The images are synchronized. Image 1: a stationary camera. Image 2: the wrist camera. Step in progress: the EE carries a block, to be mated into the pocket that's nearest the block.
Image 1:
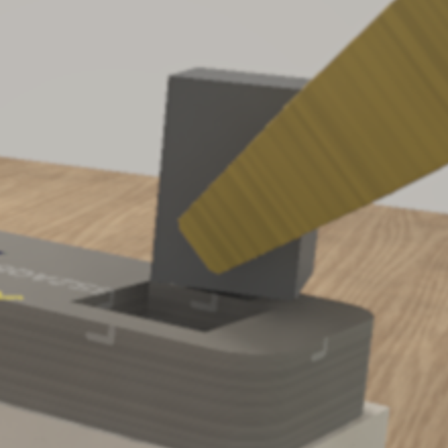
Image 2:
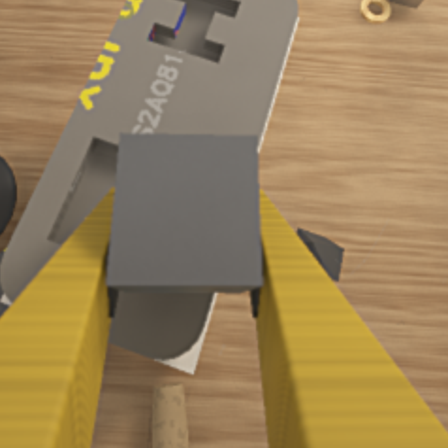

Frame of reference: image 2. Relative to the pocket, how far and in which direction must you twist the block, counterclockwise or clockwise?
Twist it 18° clockwise.
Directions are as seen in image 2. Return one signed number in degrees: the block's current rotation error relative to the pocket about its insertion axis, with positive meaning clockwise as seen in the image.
-18
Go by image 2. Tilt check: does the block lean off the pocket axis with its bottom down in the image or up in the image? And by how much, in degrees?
0°
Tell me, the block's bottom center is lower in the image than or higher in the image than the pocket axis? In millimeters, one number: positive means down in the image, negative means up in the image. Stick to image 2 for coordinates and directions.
+9.0
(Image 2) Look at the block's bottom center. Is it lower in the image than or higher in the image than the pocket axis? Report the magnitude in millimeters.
lower, 9.0 mm
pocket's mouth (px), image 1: [175, 304]
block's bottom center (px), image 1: [234, 277]
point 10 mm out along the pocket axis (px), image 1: [179, 259]
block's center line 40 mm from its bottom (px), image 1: [251, 101]
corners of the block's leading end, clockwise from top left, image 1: [149, 281], [180, 256], [313, 273], [294, 301]
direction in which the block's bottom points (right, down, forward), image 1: [-0.08, 0.98, 0.19]
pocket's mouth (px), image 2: [121, 203]
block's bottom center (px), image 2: [186, 233]
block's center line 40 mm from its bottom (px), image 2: [187, 209]
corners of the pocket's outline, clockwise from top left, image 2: [93, 136], [190, 169], [152, 278], [46, 239]
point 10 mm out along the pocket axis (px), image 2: [117, 196]
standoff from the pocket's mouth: 3.4 mm
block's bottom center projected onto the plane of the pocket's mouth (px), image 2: [186, 234]
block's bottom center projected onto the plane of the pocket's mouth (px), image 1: [232, 292]
